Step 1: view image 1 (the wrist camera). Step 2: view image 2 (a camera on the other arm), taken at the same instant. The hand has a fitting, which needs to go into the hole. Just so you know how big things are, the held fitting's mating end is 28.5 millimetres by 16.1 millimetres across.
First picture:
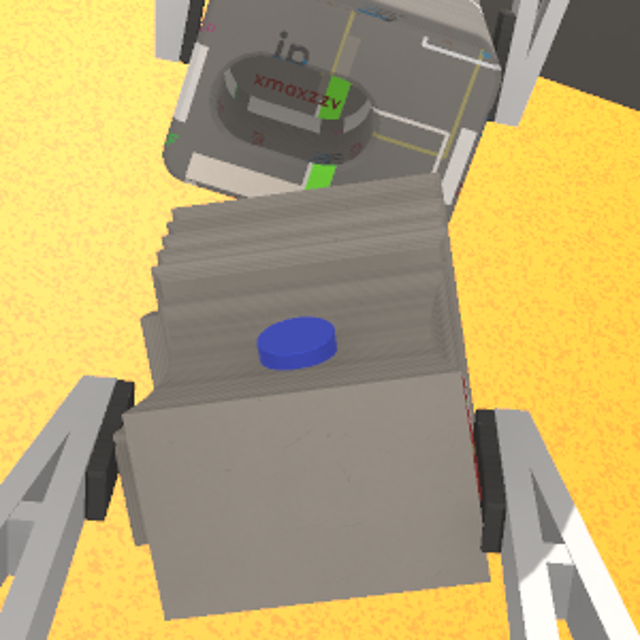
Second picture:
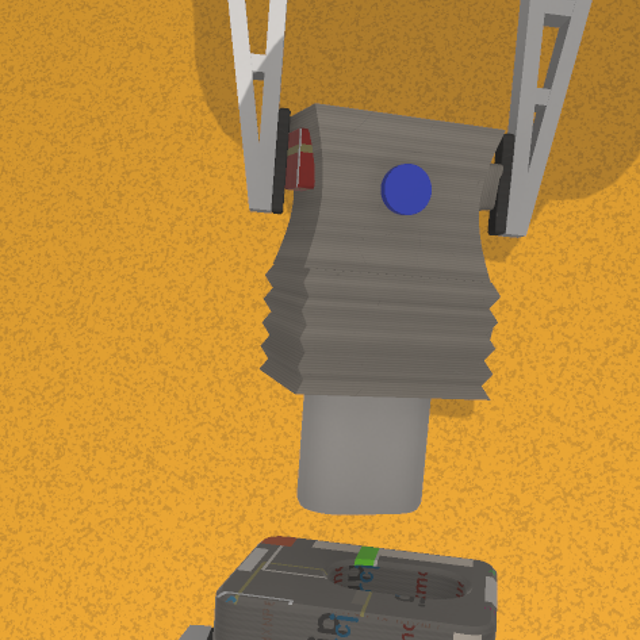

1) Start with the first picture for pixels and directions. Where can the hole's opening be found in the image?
(294, 112)
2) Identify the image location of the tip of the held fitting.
(326, 228)
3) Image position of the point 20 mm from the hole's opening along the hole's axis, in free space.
(289, 150)
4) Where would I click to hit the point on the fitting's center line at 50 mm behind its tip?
(317, 366)
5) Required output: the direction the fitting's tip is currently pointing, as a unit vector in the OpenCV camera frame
[0.02, -0.25, 0.97]
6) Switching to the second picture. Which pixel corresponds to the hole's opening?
(397, 578)
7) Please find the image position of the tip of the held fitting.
(359, 504)
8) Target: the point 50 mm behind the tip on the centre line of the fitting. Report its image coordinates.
(377, 280)
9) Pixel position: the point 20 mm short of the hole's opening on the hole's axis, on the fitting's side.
(405, 484)
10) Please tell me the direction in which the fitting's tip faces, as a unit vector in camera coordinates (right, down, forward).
[-0.08, 0.99, 0.14]
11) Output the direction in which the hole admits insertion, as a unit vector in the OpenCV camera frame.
[-0.08, 0.99, 0.14]
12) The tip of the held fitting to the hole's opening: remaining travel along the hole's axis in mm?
10.4 mm
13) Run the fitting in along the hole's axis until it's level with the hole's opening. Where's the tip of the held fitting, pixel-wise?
(355, 549)
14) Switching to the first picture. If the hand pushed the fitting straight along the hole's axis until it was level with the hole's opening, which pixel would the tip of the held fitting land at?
(328, 206)
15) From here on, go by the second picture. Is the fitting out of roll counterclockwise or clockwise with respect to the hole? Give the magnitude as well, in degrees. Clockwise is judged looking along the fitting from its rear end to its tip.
counterclockwise, 27°
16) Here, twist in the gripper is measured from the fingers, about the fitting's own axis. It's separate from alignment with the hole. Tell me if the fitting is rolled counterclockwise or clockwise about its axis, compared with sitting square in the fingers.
counterclockwise
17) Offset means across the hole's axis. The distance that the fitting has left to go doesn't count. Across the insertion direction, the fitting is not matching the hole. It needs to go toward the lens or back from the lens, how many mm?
Toward the lens, 16.2 mm.
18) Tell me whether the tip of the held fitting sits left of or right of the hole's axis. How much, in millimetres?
left, 9.5 mm
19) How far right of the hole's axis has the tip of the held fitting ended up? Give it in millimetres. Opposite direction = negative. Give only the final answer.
-9.5
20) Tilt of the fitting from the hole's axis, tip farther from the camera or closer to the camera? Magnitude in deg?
0°
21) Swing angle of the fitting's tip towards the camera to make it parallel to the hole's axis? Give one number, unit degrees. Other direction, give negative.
0
